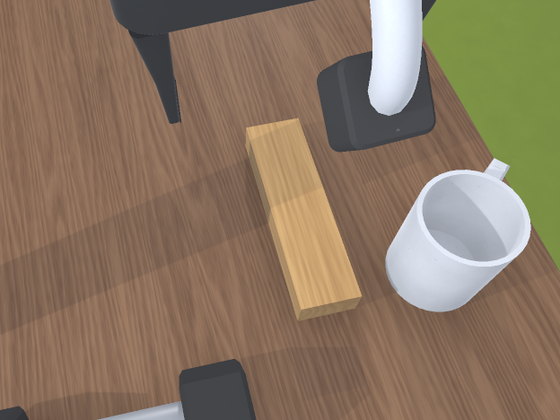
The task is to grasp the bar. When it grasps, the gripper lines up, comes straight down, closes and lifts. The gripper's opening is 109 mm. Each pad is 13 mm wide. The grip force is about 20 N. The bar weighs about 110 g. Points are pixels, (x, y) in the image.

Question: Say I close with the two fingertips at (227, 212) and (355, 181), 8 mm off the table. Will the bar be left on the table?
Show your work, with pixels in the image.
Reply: Way in: clear.
The fingers overlap it by 16 mm from their tips.
Width at the pads: 44 mm
Once gripped, the pads press on it head-on.
Weight: about 110 g
Center of mass: (297, 213), 18 mm horizontally from the middle of where it's gripped
The pads can hold that.
Answer: No.
